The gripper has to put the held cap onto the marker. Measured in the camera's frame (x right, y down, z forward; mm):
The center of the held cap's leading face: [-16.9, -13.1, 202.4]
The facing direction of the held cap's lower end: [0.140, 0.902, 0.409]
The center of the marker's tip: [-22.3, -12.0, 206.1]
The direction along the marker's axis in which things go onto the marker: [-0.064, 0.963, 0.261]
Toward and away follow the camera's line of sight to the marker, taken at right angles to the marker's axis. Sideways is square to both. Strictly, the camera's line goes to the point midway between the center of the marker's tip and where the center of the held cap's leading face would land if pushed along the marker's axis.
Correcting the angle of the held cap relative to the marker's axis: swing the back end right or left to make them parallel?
Right
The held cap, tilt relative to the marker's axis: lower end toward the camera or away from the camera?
Away
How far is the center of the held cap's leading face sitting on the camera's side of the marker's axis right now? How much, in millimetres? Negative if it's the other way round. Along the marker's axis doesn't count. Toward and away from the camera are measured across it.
3.7
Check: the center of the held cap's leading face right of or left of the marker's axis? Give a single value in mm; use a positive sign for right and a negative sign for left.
5.0
